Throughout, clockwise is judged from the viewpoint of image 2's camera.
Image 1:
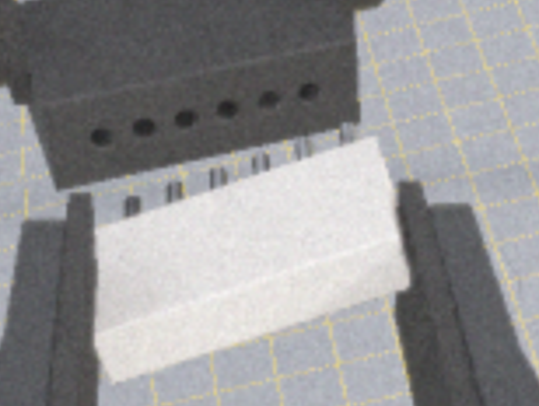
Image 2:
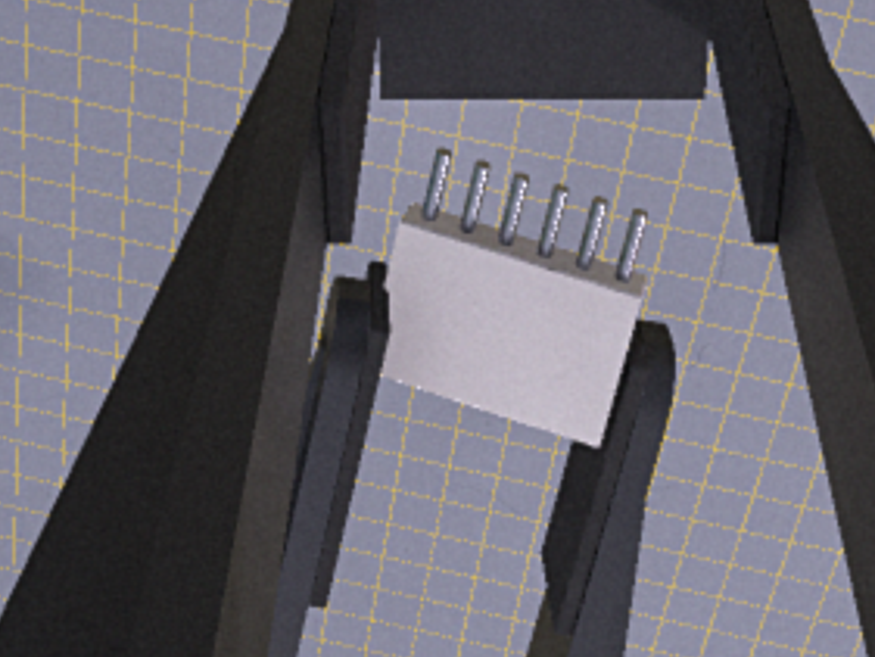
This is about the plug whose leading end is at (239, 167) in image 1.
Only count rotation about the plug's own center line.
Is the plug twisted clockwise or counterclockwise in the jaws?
Clockwise
